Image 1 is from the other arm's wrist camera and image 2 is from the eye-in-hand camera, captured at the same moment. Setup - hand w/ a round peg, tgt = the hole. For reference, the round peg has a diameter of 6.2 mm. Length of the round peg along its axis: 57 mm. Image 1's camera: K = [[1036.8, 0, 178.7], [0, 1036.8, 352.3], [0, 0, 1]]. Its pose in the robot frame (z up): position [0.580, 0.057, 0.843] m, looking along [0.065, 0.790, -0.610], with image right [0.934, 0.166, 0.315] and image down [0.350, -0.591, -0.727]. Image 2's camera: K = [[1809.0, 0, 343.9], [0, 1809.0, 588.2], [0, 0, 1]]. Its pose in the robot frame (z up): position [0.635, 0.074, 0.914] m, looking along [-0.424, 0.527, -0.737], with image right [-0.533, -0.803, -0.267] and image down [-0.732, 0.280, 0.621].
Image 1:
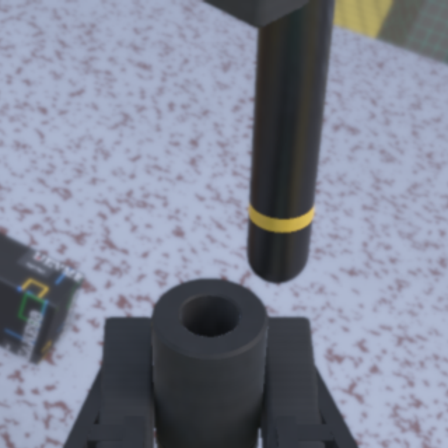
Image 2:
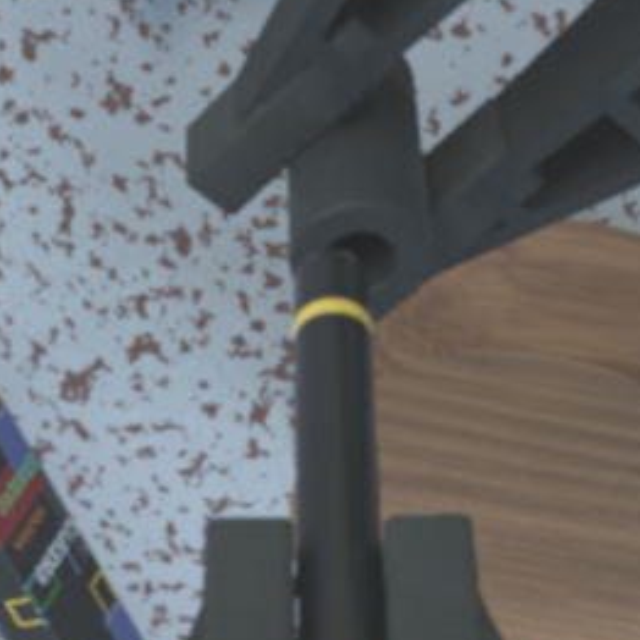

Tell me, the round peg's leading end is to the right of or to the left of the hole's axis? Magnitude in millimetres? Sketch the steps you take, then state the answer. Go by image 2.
Tip at (330, 262), hole at (360, 262)
Gap along the axis ≈ 7.8 mm
Pushed straight in, it lands at (328, 203)
Its miss has a component of 29.3 px to the left
Scale that way ≈ 11.61 px/mm
Offset = 29.3 / 11.61 = 2.5 mm
=> Left, 2.5 mm

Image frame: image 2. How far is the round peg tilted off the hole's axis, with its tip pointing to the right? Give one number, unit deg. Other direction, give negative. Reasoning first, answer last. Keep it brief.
Tip at (330, 262)
30 mm back along its center line: (339, 535)
If it were straight, that would be at (342, 532)
The difference has a component of 3.6 px to the left
At about 14.03 px/mm, that's 3.6 / 14.03 = 0.3 mm
Its back end leans asin(0.3 / 30) = 1° that way, so its tip points to the right
=> 1

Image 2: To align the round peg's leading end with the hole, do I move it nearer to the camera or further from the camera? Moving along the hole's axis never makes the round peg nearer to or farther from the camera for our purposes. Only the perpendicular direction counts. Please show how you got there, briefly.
Image 2: tip at (330, 262), hole at (360, 262)
Image 1: tip at (275, 275), hole at (209, 314)
Let g be the gap along the axis, d the offset away from image 2's camera, and s the offset to the right in image 2
s ≈ -2.5 mm
In image 2 it looks -0.1 mm out along the axis: 0.63 g + 0.78 d + 0.01 s = -0.1
In image 1 it looks 6.5 mm across the axis (right is positive): -0.75 d - 0.66 s = 6.5
Solving: g = 7.9 mm, d = -6.5 mm
=> Further

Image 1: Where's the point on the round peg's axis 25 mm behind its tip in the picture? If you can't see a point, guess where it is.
(293, 48)

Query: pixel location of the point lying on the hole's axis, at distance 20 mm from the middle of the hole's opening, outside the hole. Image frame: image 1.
(213, 160)

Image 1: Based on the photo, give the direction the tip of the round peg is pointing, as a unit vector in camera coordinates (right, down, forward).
[0.01, 0.70, 0.71]

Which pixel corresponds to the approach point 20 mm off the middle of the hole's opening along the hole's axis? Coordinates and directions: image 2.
(370, 421)

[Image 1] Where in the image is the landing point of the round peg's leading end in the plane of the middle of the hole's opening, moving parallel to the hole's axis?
(271, 331)

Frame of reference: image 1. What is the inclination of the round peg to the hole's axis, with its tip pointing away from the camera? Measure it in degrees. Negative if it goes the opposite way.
-1
